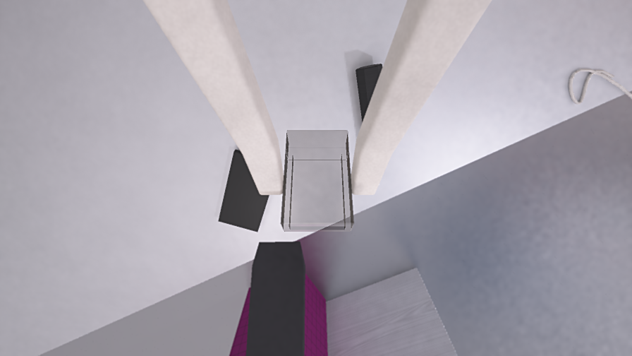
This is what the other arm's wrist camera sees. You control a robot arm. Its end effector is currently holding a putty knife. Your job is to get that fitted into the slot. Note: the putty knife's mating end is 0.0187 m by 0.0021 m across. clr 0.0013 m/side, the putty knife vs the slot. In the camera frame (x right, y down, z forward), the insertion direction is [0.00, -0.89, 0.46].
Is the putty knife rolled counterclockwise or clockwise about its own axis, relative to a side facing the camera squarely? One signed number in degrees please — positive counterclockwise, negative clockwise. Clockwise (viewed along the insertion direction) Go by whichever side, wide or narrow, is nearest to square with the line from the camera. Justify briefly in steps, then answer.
Across its leading end, its midline runs from (259, 242) to (299, 241)
Square to the camera, that would run from (257, 241) to (300, 241)
So it's rolled about 21° counterclockwise
=> 21
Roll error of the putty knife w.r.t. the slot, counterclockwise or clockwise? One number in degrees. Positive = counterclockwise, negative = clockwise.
13
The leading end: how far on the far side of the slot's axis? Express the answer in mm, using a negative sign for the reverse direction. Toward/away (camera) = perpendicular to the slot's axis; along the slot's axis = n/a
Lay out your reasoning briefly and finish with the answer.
Leading end at (279, 241), slot at (317, 228)
Gap along the axis ≈ 6.5 mm
Pushed straight in, it lands at (280, 223)
Its miss has a component of 3.6 px to the near side
Scale that way ≈ 0.78 px/mm
Offset = 3.6 / 0.78 = 4.6 mm
=> -4.6
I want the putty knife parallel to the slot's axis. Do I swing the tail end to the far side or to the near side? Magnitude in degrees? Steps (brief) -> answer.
If it were straight, the putty knife would be seen about 77° from end-on
It's seen about 86° from end-on
Its tail end leans 86 - 77 = 9° to the far side, so its leading end points to the near side
=> near side, 9°
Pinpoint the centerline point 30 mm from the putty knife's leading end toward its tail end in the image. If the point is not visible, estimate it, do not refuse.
(275, 338)
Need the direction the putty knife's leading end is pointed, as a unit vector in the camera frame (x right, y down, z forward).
[0.00, -0.95, 0.30]
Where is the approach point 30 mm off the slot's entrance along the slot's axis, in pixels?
(317, 316)
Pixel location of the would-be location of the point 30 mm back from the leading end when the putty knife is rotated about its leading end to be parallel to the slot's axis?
(272, 341)
